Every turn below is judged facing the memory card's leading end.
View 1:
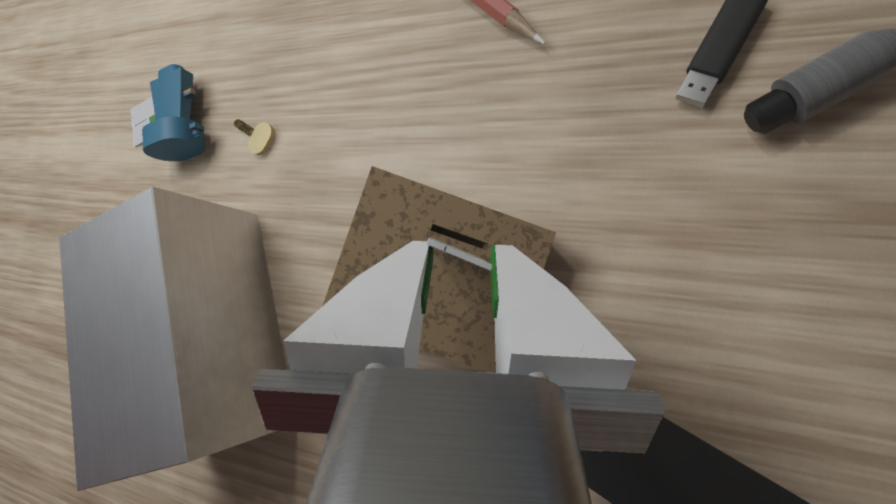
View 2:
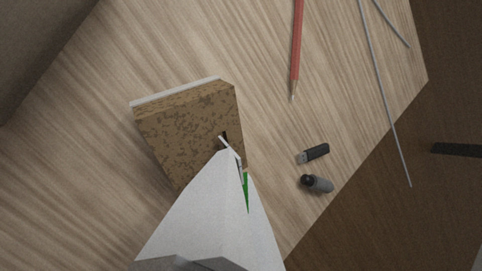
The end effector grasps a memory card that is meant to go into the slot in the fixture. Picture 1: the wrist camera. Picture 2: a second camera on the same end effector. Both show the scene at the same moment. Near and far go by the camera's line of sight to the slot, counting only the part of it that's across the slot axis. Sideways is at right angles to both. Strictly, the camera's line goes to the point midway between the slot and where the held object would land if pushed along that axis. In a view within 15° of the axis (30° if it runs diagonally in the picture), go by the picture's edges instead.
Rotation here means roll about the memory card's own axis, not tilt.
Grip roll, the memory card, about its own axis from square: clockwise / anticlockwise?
Anticlockwise
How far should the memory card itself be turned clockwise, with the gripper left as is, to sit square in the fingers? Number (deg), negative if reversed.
20
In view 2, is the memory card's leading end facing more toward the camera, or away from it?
Away
